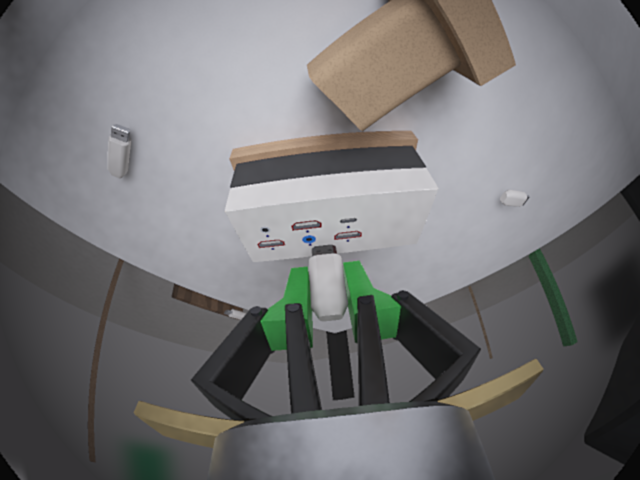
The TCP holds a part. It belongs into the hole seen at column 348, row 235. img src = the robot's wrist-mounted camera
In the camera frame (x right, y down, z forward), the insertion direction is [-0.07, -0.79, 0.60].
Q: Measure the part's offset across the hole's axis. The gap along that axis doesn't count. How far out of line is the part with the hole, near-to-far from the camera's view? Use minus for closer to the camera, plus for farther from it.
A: +3 mm

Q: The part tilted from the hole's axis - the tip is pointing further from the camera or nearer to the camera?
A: Further

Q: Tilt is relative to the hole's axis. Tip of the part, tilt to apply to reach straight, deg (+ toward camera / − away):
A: 6.6°
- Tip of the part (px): (323, 247)
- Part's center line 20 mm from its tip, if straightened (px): (327, 278)
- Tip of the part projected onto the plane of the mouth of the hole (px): (323, 241)
